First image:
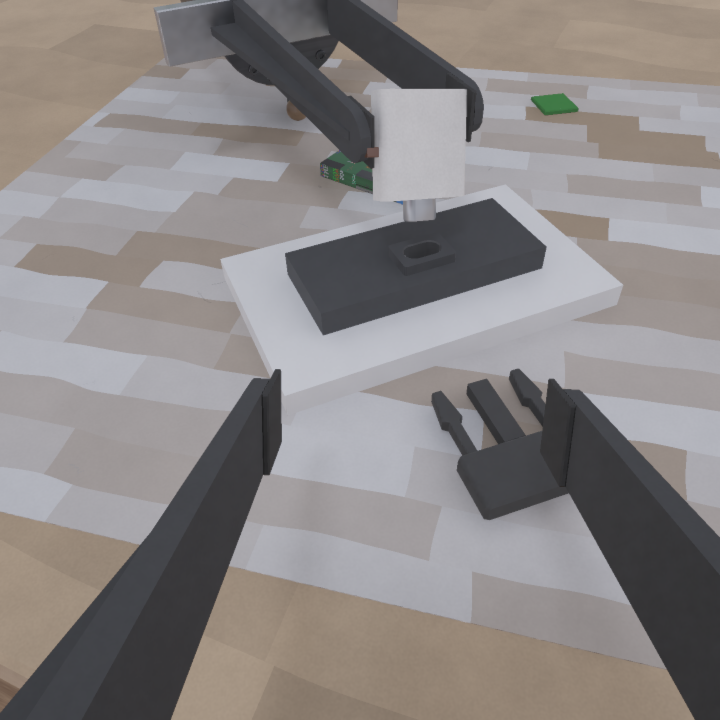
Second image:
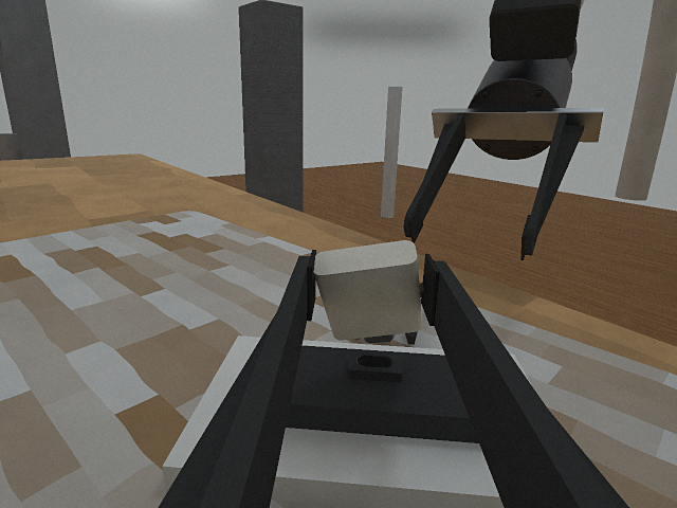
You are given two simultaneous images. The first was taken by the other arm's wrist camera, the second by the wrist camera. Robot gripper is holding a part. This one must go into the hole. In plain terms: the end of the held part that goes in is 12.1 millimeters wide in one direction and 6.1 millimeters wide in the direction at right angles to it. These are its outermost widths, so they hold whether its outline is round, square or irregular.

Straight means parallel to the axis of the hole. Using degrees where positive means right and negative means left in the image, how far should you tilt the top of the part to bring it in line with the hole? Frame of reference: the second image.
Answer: 9°
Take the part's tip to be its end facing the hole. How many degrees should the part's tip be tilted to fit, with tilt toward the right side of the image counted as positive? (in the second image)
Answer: -9°
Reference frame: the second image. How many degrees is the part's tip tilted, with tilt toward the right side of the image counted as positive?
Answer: 9°
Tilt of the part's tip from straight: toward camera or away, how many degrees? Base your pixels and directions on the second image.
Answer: Away, 25°
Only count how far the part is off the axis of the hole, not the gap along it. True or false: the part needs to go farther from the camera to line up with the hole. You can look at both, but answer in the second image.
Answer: True
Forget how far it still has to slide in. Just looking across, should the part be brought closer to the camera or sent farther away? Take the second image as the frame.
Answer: farther away
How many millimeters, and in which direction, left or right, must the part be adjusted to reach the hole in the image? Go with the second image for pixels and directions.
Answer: 0.9 mm, left
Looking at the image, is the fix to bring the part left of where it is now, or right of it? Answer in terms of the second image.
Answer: The fix is to bring it left.
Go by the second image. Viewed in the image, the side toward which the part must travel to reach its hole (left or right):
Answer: Left
